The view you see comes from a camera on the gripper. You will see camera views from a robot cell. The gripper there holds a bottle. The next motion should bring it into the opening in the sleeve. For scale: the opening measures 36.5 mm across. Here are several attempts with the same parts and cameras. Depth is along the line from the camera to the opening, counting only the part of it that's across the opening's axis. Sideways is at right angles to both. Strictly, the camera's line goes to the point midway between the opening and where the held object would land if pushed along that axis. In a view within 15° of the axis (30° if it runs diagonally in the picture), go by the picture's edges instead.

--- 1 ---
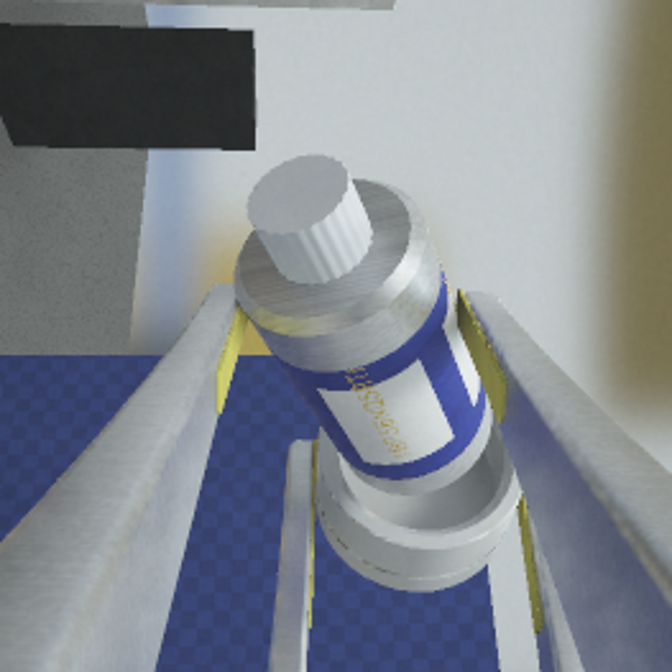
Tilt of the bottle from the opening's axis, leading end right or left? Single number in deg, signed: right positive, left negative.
+19.5
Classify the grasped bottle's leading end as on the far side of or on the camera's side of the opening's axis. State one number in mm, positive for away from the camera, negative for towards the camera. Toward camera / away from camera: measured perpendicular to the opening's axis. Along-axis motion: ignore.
+0.5
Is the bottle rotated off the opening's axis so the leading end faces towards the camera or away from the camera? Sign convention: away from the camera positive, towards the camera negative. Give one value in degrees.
+6.5
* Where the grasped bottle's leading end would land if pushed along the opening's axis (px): (412, 444)
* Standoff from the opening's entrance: 7.1 mm

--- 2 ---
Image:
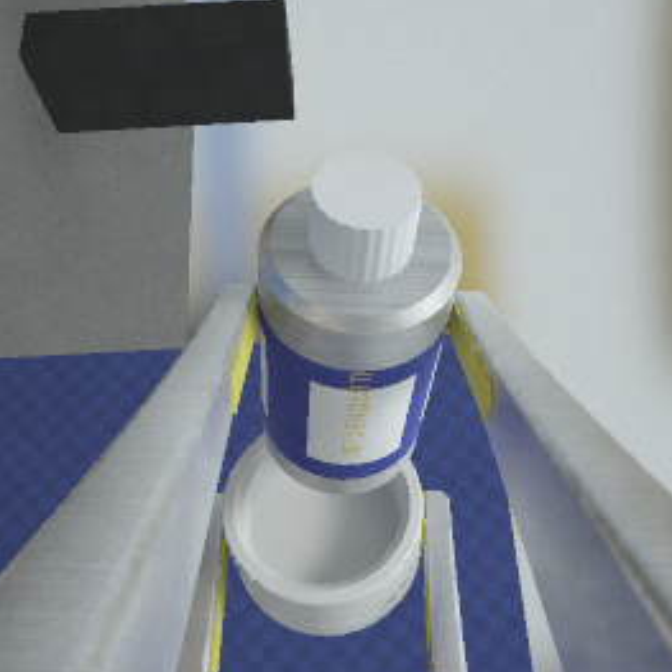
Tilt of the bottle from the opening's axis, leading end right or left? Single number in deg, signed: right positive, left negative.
-6.3
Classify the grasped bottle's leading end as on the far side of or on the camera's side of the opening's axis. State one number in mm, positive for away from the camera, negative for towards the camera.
+8.1
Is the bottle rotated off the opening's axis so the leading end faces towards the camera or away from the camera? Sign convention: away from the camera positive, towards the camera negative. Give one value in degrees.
+0.9
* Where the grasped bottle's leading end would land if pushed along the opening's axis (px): (344, 465)
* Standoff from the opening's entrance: 18.2 mm

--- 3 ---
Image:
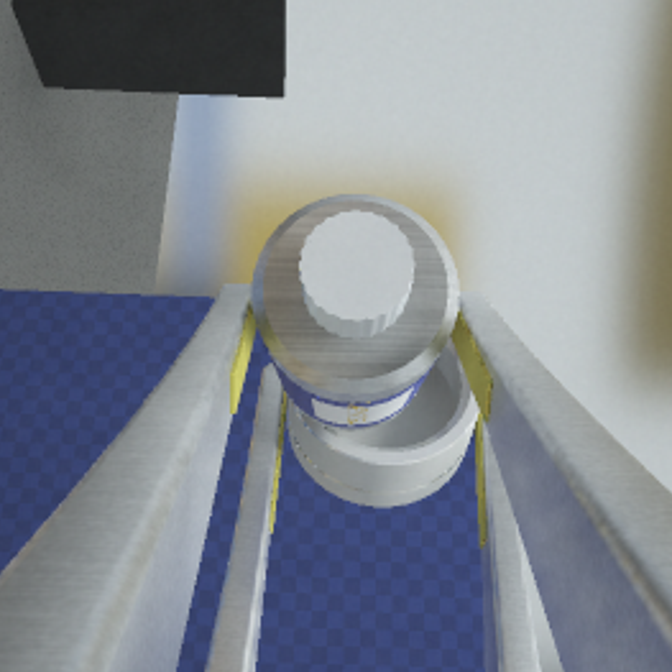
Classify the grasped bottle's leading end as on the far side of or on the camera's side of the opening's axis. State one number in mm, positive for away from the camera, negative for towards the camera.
-1.1
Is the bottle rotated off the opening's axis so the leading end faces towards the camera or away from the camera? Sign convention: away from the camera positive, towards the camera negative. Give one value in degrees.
+22.5
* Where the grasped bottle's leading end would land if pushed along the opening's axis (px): (349, 373)
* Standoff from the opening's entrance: 6.3 mm

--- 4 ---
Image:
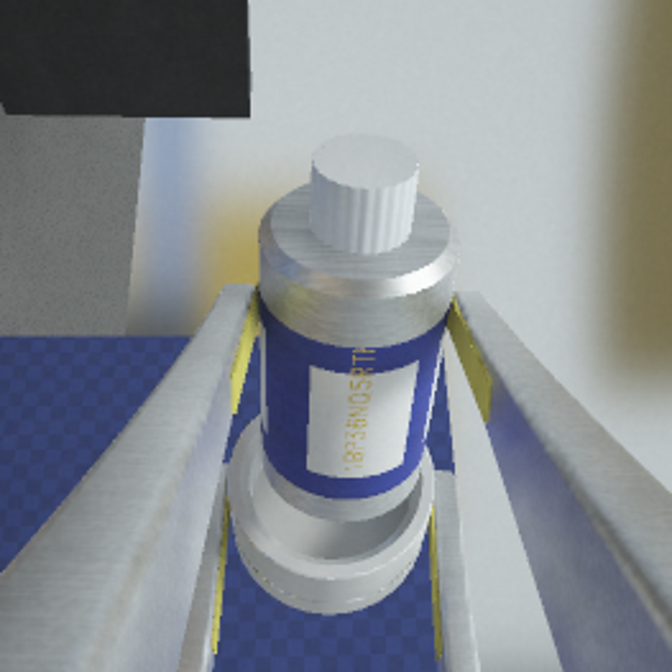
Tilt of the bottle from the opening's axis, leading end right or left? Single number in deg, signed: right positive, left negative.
-0.2
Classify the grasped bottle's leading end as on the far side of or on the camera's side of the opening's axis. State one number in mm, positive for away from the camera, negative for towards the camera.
-1.9
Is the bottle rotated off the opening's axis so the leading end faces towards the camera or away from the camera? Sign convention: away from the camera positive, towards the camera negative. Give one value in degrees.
-11.4
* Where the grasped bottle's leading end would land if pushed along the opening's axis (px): (339, 483)
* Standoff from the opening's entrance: 11.3 mm

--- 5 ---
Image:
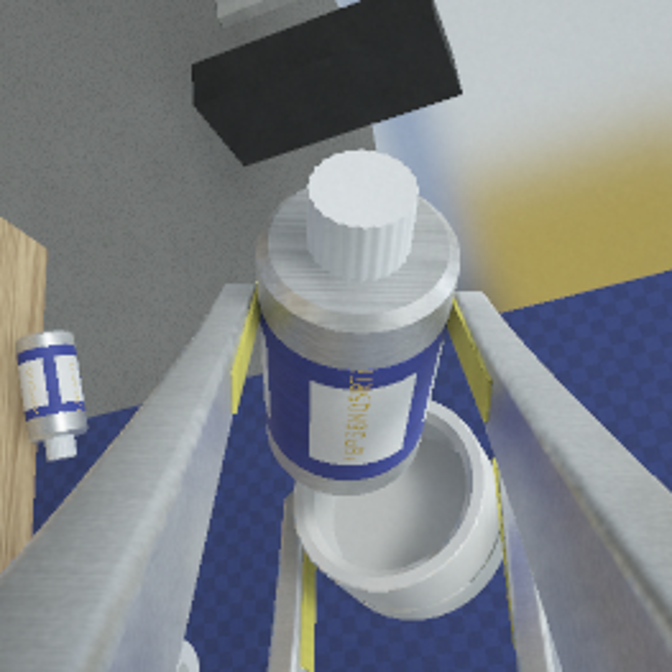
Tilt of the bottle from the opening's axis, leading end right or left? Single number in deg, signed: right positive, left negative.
-20.5
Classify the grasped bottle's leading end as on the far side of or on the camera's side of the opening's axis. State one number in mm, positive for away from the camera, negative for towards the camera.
+7.7
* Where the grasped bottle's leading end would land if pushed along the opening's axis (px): (370, 459)
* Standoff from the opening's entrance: 16.3 mm

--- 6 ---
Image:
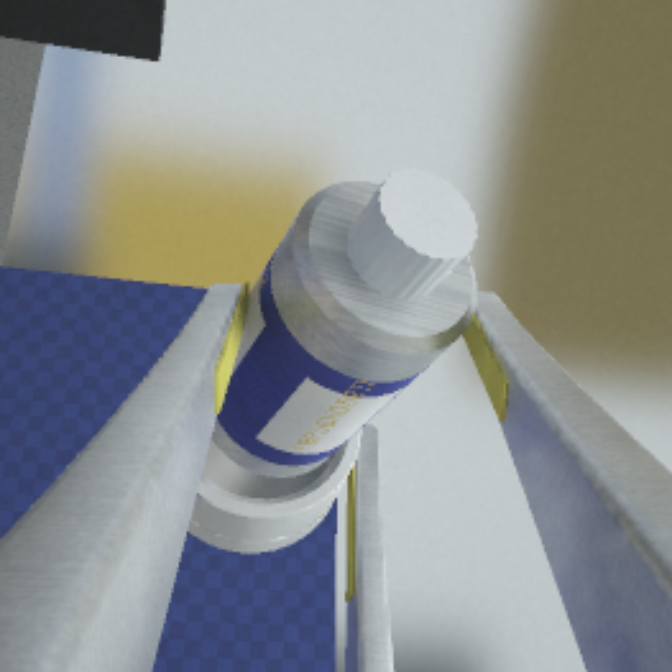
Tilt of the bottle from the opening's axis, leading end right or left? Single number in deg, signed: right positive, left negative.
-11.2
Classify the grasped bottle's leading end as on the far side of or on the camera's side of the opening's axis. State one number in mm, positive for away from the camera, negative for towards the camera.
-0.8
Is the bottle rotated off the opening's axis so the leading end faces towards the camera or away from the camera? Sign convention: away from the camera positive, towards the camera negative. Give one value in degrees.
+0.3
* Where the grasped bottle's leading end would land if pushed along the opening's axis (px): (265, 422)
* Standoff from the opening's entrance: 7.4 mm

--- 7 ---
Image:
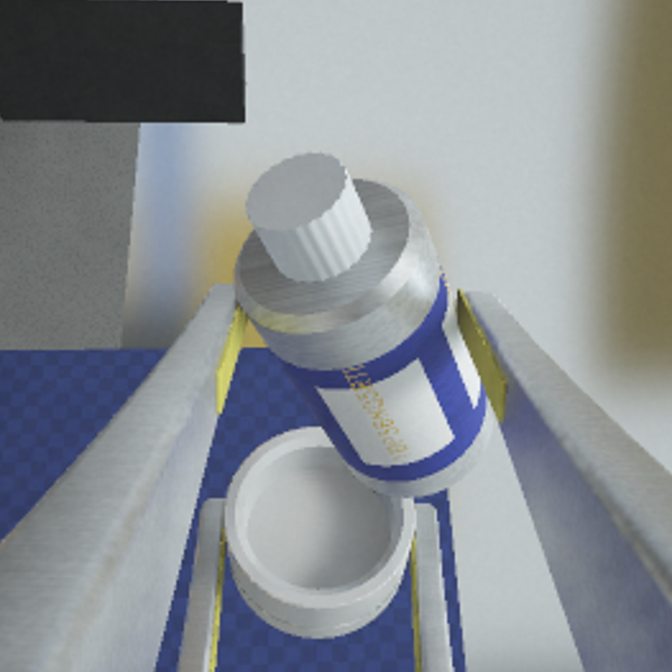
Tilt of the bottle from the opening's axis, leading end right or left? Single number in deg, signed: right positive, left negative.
+20.9
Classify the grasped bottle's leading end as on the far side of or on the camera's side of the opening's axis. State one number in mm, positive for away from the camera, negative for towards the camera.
+7.3
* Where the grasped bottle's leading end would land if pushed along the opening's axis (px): (402, 494)
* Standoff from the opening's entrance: 32.0 mm

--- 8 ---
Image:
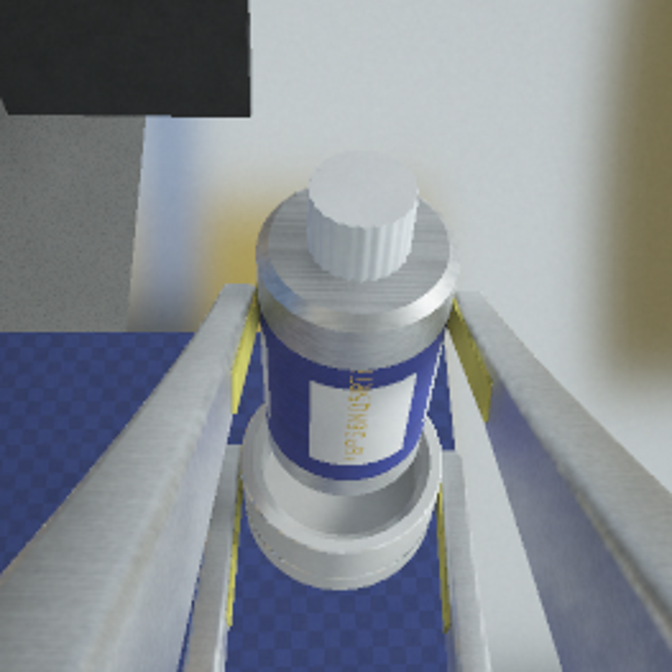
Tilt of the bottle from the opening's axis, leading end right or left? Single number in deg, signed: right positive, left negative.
0.0
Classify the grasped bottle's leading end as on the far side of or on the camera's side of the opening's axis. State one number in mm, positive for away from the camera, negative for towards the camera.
0.0
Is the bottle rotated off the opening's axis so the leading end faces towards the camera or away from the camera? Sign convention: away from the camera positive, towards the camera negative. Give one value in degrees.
0.0
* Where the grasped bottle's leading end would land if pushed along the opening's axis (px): (341, 454)
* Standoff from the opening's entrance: 11.8 mm
